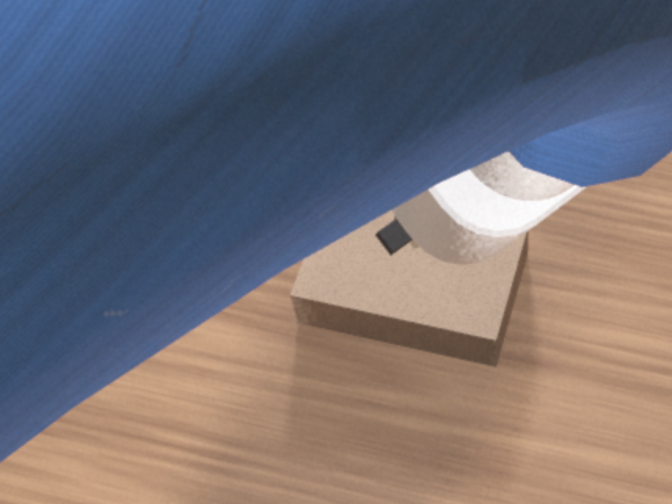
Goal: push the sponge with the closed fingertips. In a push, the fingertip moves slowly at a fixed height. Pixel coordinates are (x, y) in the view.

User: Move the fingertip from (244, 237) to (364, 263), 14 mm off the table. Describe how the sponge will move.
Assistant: It slides along with almost no turn.
